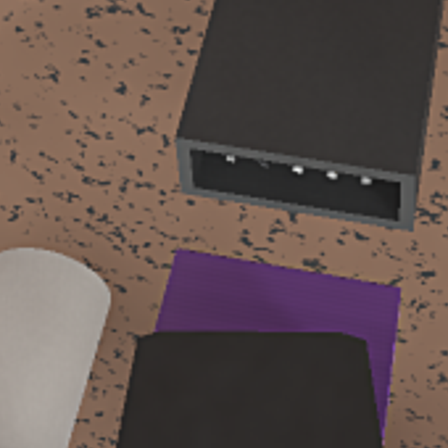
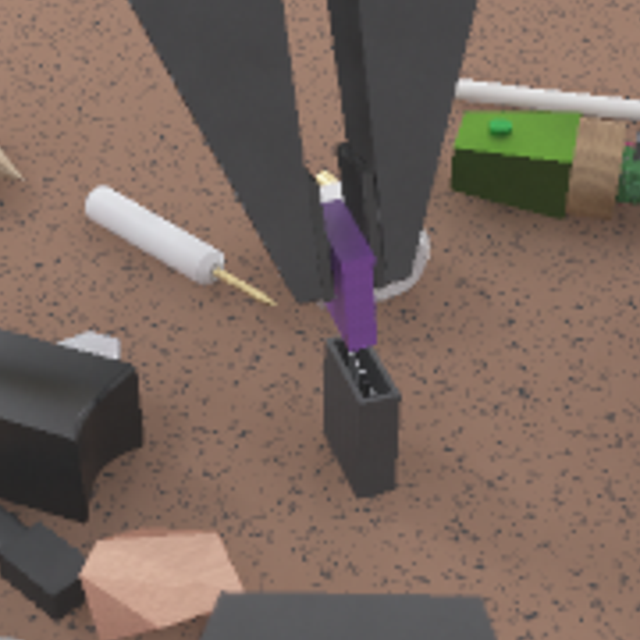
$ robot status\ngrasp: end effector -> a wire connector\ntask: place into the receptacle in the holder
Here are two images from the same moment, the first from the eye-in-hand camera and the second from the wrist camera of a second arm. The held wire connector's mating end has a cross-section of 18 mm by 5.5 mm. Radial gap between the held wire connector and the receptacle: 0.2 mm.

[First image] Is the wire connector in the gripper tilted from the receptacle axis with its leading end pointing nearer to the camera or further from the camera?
Further

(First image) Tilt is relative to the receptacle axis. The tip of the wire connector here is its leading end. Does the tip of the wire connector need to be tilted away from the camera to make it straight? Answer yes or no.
no

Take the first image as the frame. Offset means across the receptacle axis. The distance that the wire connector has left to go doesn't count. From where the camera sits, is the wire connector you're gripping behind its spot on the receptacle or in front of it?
In front

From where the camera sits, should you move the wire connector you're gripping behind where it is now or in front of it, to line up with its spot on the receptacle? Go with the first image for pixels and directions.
Behind

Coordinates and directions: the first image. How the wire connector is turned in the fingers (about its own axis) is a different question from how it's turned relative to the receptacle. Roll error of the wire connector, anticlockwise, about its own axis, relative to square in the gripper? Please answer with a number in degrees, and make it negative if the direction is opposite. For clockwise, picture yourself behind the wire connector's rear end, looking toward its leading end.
0

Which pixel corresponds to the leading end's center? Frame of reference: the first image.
(287, 286)

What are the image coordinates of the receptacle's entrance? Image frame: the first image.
(294, 185)

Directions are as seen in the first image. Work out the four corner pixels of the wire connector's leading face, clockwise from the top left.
(177, 245), (402, 284), (397, 327), (178, 288)

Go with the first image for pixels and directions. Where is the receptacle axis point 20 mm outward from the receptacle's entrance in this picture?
(245, 420)

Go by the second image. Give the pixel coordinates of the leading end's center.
(348, 321)

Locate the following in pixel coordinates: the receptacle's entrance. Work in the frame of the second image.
(362, 366)

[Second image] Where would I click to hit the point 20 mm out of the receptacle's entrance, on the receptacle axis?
(365, 281)

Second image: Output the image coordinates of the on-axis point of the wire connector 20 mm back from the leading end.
(341, 232)

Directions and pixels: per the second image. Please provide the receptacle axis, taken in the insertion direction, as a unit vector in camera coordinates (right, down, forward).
[-0.03, 0.77, 0.64]

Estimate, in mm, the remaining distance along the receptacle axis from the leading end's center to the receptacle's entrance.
10 mm

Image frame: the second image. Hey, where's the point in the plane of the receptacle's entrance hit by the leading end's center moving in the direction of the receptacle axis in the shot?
(347, 363)

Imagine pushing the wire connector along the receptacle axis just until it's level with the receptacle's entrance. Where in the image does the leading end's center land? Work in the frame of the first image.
(310, 171)
